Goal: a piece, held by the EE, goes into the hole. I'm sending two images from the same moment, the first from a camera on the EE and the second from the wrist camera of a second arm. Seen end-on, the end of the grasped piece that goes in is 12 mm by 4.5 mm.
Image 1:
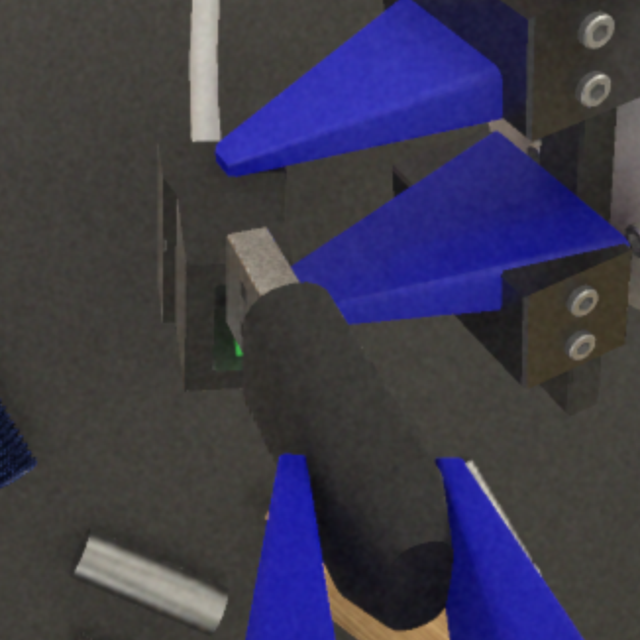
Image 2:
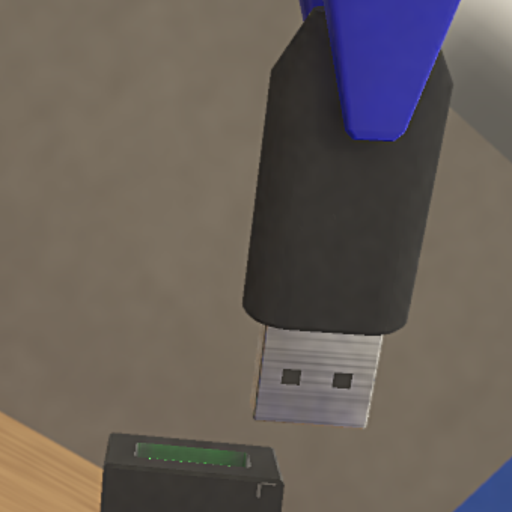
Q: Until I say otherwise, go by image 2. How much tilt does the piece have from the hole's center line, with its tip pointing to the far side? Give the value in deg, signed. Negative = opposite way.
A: +11.8
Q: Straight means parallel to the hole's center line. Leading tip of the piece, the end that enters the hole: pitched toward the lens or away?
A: Away
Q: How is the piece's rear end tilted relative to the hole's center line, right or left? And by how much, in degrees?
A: Right, 1.3°
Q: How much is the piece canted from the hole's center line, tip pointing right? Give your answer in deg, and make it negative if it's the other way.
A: -1.3
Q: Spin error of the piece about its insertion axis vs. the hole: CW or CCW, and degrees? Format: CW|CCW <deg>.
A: CCW 1.7
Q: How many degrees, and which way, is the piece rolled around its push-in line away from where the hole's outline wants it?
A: 1.7° counterclockwise.
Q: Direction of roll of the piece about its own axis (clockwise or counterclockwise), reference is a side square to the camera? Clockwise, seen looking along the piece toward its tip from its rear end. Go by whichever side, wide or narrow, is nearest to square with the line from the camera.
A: Counterclockwise
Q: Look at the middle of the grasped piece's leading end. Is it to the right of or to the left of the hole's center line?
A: Right
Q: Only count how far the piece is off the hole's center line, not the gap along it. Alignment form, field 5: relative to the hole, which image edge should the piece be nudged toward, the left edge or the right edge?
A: Left edge
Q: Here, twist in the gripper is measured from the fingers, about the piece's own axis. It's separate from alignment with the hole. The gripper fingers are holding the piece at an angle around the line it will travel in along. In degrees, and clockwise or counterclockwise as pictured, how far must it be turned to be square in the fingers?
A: 2.8 degrees, clockwise
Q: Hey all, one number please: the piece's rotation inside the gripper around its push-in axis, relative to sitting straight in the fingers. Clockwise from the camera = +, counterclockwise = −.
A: -2.8°
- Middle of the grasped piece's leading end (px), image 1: (246, 275)
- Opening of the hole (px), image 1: (236, 327)
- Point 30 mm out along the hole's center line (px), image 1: (273, 530)
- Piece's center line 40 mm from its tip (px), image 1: (403, 560)
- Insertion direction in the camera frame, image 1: [-0.09, -0.53, 0.84]
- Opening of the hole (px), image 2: (192, 454)
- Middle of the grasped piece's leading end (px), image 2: (306, 415)
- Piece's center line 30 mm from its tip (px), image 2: (349, 147)
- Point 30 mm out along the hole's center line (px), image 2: (217, 186)
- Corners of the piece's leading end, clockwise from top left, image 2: (249, 402), (359, 410), (366, 430), (252, 421)
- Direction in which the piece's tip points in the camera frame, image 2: [-0.02, 0.90, 0.43]
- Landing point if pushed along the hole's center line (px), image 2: (300, 464)
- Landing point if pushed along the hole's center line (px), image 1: (239, 243)
